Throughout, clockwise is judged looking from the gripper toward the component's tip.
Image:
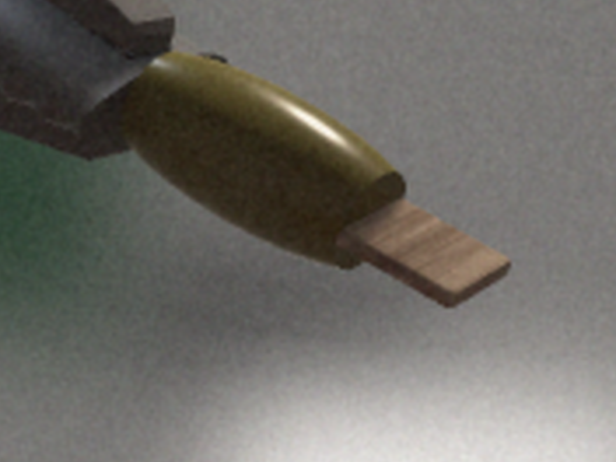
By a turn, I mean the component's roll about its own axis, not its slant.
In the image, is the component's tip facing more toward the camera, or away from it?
toward
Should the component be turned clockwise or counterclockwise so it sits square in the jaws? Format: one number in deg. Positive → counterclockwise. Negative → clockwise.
5
